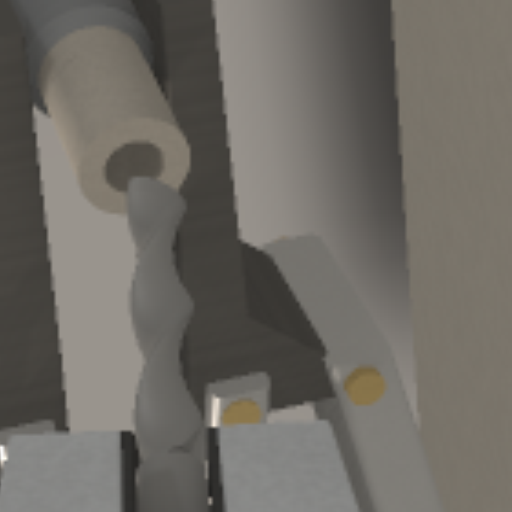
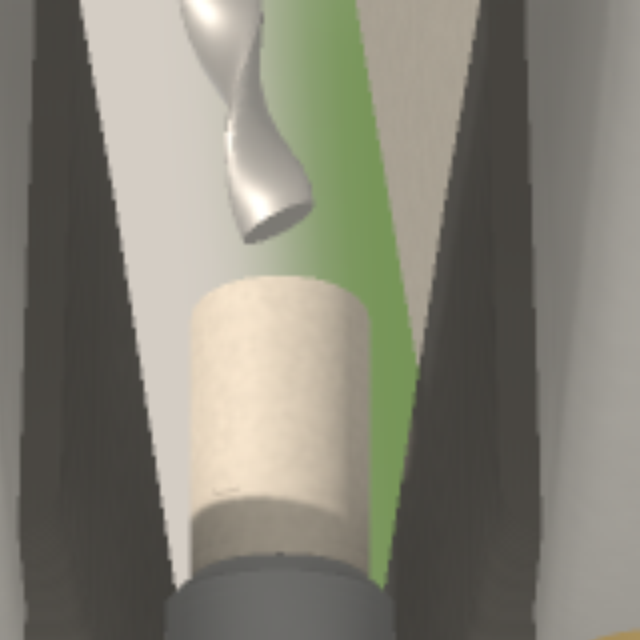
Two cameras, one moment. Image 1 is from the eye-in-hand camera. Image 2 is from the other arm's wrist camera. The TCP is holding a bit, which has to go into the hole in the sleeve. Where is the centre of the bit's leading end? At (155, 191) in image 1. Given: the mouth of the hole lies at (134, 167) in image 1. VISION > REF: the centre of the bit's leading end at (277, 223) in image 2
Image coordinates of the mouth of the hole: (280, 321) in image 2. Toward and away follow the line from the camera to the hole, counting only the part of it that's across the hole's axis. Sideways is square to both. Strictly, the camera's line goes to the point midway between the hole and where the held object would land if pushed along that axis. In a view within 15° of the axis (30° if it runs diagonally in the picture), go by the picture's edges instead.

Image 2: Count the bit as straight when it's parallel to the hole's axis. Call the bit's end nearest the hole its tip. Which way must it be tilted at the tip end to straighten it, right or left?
left
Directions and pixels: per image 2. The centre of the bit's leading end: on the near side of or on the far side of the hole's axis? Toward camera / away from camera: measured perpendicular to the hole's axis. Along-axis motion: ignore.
Far side
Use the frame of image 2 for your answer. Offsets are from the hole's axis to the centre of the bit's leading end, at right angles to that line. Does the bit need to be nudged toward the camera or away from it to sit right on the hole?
Toward it
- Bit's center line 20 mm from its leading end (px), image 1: (163, 336)
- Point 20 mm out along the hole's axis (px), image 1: (193, 295)
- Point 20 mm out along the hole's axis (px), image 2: (280, 26)
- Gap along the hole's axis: 8.5 mm
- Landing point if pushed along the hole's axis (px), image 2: (277, 346)
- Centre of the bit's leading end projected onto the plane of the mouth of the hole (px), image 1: (131, 139)
